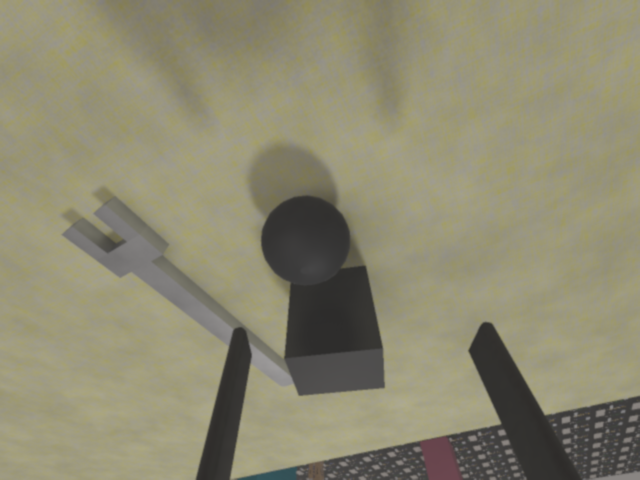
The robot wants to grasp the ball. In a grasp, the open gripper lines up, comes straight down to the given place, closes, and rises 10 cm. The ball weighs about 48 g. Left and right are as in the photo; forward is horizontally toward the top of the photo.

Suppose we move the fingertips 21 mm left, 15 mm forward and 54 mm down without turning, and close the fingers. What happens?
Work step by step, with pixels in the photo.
Open fingertips: (223, 235) and (399, 232)
Their height above the table: 43 mm
Way in: clear.
The fingers overlap it by 9 mm from their tips.
They meet a corner or a slope.
That's too steep for friction to hold.
Answer: It slips out of the fingers as they lift.
